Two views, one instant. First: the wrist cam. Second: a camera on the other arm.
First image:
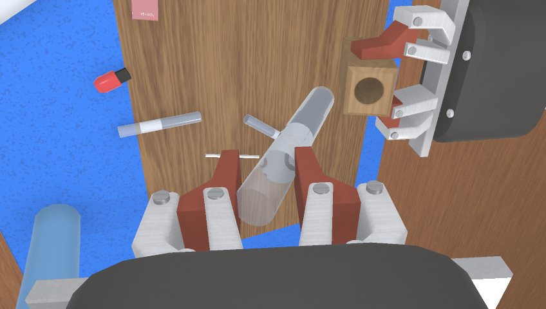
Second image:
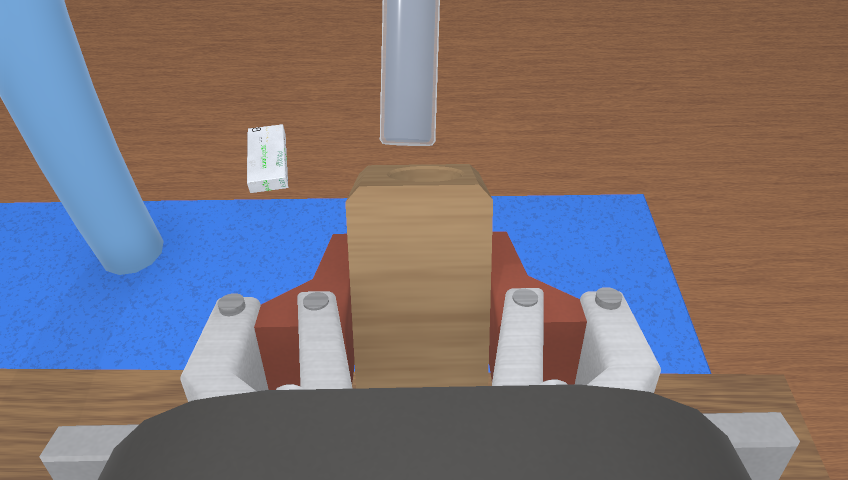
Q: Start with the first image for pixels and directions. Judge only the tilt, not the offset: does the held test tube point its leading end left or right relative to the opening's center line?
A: Right

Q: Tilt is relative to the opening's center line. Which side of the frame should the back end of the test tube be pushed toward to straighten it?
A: Right

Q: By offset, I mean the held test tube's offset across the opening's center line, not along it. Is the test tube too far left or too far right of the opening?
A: left

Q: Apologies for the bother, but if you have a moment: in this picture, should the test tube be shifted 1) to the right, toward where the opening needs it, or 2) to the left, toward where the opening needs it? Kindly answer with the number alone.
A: 1

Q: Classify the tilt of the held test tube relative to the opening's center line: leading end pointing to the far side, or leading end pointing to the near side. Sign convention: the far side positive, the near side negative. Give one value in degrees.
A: 5.2

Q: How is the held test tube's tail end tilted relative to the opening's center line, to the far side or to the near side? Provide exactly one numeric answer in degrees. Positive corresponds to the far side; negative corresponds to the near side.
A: -5.2
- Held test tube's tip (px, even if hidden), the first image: (321, 98)
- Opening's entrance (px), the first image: (368, 91)
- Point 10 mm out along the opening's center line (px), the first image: (371, 99)
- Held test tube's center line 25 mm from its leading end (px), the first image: (311, 115)
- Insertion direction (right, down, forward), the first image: [0.11, -0.52, 0.85]
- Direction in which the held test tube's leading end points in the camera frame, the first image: [0.31, -0.45, 0.83]
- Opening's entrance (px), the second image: (425, 173)
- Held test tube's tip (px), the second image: (407, 144)
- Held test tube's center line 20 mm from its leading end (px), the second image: (409, 60)
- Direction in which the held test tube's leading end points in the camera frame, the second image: [-0.03, 0.99, 0.11]
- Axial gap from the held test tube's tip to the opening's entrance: 2 mm
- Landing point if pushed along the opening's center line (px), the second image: (407, 153)
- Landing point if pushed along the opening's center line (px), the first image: (321, 96)

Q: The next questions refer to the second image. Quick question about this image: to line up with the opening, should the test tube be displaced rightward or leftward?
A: It should be displaced rightward.
